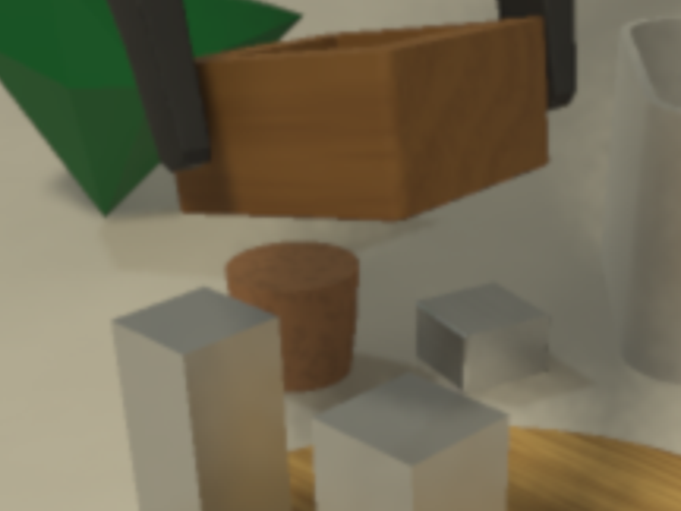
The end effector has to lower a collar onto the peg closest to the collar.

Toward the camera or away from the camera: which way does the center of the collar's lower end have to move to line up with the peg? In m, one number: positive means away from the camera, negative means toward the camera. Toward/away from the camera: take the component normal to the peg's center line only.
-0.0040

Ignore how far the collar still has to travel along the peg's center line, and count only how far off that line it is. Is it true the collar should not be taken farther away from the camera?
Yes

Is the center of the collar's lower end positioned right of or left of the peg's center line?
left

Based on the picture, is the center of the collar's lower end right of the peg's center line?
no

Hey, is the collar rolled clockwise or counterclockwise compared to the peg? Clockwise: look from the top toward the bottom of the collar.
counterclockwise

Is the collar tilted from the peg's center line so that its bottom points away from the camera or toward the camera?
toward

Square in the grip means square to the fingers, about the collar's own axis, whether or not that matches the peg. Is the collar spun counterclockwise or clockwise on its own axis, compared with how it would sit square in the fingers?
counterclockwise

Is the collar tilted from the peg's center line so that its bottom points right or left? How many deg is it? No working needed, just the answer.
right, 4.6°

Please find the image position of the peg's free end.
[410, 416]

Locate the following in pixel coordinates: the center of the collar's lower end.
[367, 188]

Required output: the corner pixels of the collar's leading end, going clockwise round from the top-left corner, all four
[174, 214], [341, 163], [554, 163], [401, 223]

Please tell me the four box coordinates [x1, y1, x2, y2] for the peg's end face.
[311, 372, 509, 466]

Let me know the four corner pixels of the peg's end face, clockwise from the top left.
[311, 417], [408, 372], [509, 414], [412, 466]

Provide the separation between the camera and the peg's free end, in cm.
14.8 cm

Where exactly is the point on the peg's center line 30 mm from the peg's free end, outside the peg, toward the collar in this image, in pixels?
[408, 166]

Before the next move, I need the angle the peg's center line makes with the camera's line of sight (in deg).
61.8°

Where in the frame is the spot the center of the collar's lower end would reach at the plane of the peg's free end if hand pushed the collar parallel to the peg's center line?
[372, 401]
